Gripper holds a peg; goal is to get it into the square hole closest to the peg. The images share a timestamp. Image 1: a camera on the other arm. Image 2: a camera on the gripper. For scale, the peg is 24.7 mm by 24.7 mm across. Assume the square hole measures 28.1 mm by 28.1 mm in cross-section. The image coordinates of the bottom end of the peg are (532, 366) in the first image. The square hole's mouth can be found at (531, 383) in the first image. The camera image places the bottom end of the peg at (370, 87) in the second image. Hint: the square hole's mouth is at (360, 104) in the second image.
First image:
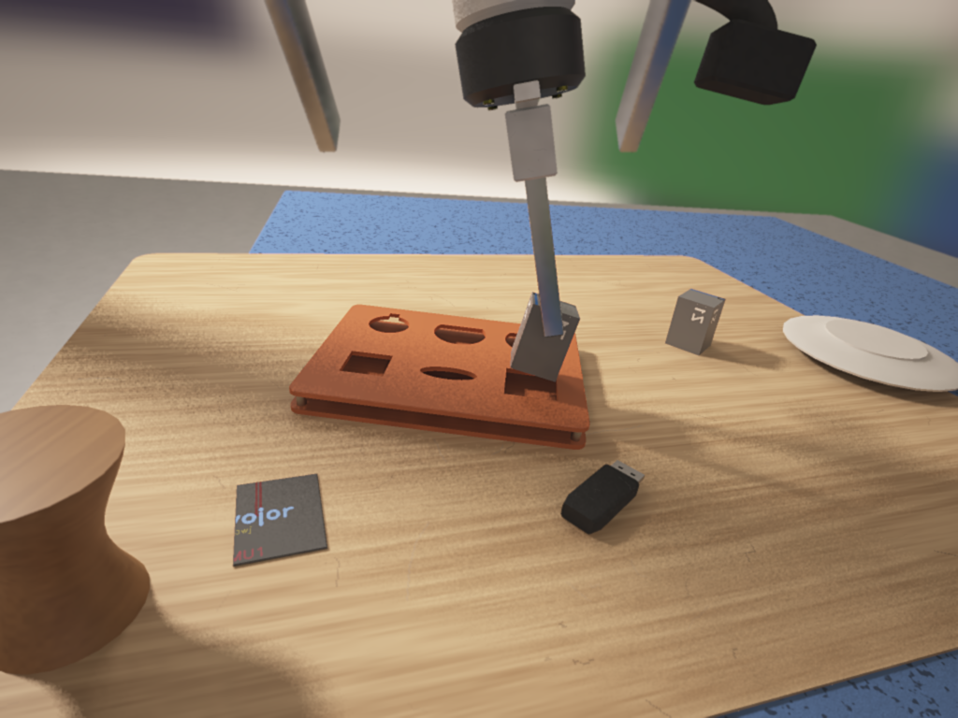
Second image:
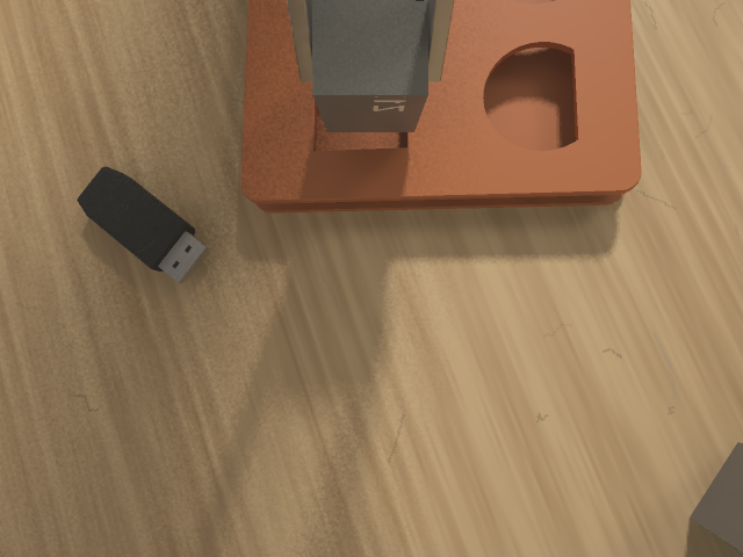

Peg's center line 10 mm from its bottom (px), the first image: (538, 349)
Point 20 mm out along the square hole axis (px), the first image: (536, 350)
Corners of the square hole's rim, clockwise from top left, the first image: (506, 367), (556, 374), (558, 400), (503, 393)
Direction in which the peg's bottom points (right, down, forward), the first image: [-0.29, 0.89, 0.36]
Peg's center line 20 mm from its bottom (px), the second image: (370, 62)
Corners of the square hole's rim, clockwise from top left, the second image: (315, 62), (408, 57), (408, 147), (313, 151)
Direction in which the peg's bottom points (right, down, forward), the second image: [0.00, -0.06, 1.00]
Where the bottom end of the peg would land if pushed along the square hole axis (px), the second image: (374, 102)
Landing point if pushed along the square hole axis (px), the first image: (530, 379)
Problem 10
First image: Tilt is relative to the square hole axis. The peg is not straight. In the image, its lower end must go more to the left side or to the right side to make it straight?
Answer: right
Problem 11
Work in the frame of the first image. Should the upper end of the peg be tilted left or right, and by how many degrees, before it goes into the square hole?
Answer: Left, 11 degrees
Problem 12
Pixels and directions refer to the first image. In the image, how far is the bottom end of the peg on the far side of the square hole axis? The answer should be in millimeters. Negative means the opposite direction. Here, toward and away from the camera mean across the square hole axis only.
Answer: +4
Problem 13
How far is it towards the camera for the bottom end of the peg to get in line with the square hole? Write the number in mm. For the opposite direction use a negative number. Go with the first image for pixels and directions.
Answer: +4
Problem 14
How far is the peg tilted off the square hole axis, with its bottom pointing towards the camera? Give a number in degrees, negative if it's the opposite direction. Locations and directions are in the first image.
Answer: +8
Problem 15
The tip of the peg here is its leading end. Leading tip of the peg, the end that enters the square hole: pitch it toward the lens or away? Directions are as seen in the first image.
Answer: Away
